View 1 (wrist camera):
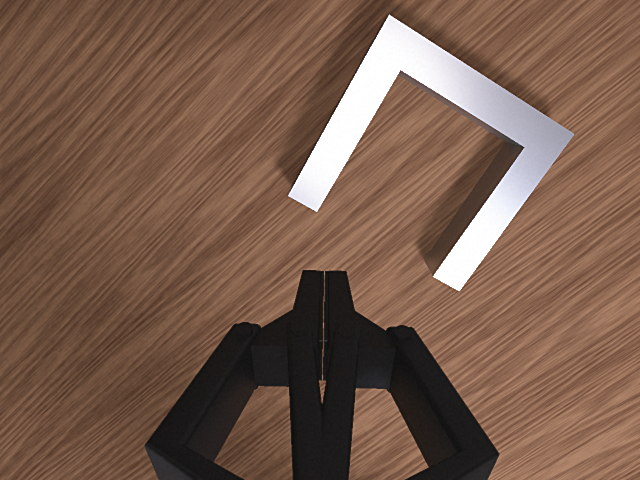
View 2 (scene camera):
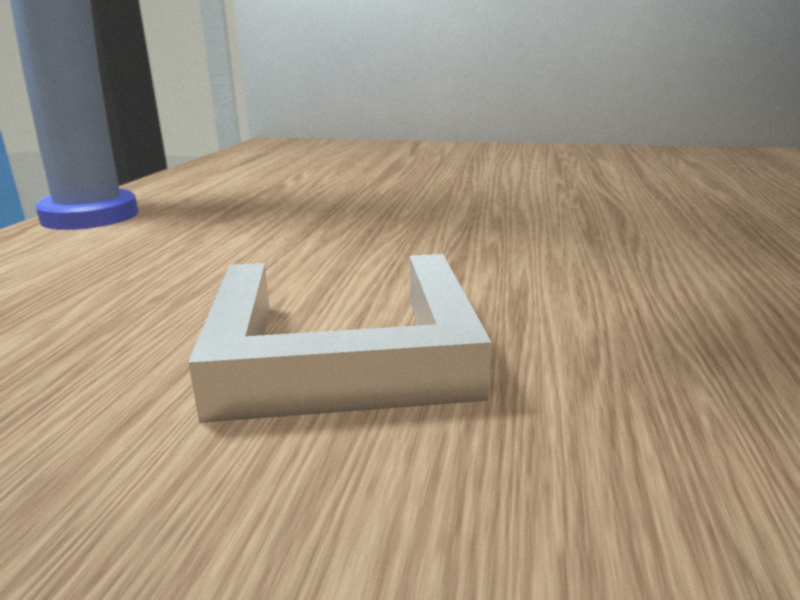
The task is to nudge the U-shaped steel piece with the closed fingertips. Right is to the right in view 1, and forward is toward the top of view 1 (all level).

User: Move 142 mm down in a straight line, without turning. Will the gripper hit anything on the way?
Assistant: No.
